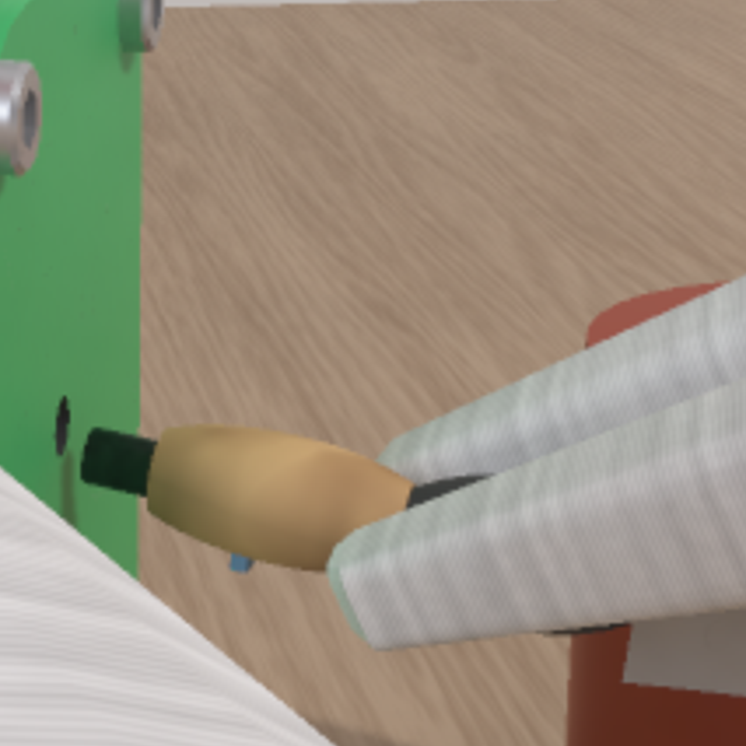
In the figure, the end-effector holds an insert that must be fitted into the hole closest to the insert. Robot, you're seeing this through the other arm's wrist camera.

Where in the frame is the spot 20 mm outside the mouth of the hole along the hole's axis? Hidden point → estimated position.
(367,456)

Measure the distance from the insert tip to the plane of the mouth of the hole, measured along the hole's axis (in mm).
1.6

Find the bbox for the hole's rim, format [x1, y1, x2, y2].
[55, 395, 69, 457]

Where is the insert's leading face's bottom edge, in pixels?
(83,483)

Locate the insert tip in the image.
(89,454)

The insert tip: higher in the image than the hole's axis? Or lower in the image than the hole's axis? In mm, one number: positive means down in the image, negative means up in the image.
1.7

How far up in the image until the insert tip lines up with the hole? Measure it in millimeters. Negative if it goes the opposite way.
1.7

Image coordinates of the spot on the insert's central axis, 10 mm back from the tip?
(234,488)

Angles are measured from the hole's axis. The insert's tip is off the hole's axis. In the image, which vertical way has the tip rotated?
Up

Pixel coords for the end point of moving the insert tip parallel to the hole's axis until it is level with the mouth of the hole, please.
(66,452)

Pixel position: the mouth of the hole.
(62,426)

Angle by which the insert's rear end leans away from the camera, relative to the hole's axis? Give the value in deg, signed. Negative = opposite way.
-2

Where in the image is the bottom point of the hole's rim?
(59,457)

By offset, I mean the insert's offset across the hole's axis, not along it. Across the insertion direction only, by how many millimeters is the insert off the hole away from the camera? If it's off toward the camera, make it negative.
+1.9 mm

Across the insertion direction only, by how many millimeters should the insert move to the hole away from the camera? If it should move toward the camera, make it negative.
-1.9 mm
